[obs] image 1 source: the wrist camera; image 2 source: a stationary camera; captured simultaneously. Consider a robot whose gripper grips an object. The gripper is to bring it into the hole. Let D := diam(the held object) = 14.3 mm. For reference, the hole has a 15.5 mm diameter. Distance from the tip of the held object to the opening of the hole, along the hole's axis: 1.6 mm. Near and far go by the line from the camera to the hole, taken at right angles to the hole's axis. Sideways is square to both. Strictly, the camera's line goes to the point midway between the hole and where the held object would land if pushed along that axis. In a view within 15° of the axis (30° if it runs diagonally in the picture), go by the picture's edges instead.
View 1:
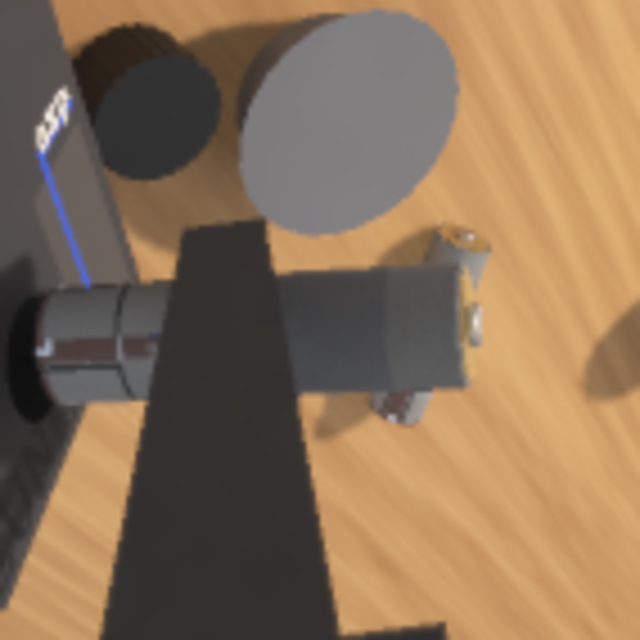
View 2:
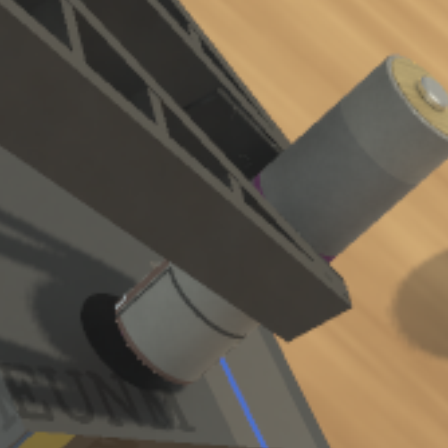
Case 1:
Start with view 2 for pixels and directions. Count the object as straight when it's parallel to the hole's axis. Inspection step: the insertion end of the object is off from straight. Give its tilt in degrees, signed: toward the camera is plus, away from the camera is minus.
5°
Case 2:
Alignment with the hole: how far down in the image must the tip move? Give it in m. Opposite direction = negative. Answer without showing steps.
-0.0023
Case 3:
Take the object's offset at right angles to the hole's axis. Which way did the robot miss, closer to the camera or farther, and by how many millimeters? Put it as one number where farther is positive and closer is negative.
+2.1 mm
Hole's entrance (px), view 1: (35, 358)
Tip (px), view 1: (57, 346)
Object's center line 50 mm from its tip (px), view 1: (469, 325)
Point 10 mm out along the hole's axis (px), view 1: (112, 361)
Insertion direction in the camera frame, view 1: [-0.97, -0.06, 0.24]
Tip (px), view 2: (155, 342)
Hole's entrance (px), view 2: (129, 341)
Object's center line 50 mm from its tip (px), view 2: (429, 97)
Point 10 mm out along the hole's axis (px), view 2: (179, 295)
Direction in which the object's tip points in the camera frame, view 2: [-0.71, 0.62, 0.32]
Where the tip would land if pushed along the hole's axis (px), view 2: (147, 349)
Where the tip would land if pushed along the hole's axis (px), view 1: (46, 346)
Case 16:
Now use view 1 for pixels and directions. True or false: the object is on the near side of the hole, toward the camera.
False
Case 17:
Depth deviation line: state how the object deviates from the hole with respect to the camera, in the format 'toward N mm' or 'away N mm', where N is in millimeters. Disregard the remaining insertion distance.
away 2.7 mm
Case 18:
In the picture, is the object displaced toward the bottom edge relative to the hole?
No
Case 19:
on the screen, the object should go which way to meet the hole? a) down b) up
a
